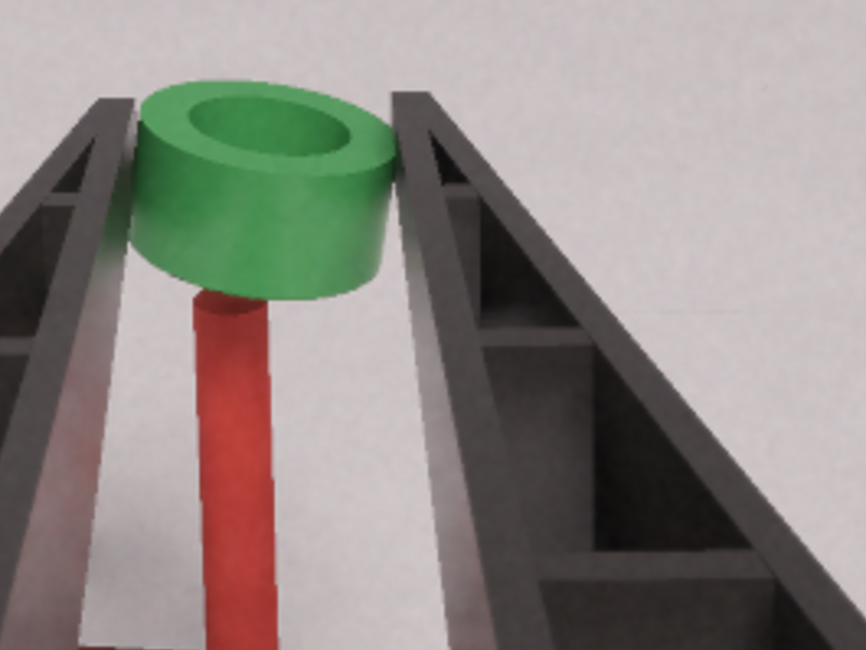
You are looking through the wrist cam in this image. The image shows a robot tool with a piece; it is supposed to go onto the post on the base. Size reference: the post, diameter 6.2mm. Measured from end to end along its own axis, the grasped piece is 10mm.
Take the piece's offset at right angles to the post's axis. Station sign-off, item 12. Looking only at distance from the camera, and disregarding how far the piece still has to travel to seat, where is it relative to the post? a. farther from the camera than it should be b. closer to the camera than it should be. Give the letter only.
b
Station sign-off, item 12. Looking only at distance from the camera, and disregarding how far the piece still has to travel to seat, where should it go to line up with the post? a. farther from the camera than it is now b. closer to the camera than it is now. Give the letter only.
a
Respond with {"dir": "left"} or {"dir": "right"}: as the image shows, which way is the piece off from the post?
{"dir": "right"}
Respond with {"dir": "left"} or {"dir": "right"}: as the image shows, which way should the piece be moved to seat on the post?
{"dir": "left"}
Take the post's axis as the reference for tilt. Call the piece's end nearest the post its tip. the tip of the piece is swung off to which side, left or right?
left
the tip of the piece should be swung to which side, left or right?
right
